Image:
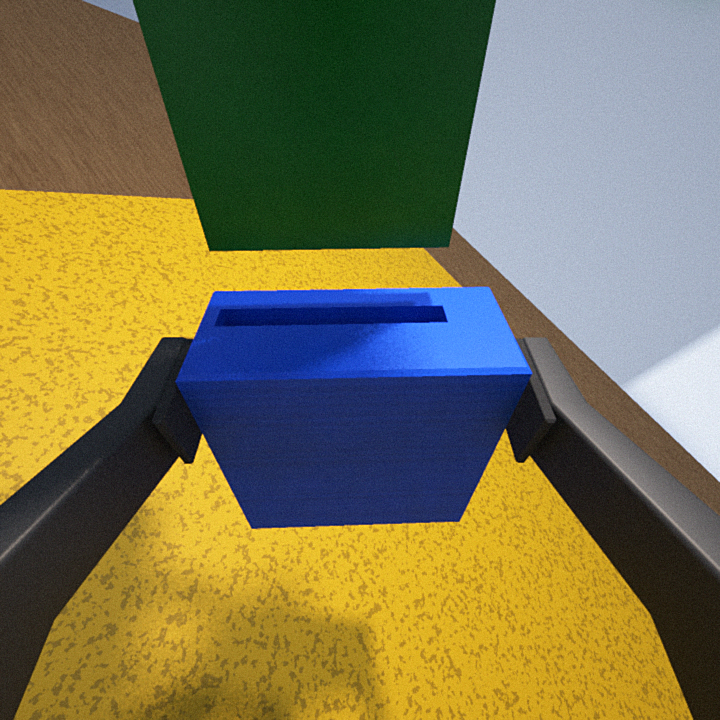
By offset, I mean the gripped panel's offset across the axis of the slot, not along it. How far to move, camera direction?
7.2 mm toward the camera.
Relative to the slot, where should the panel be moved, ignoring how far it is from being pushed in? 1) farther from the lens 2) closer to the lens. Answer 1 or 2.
2
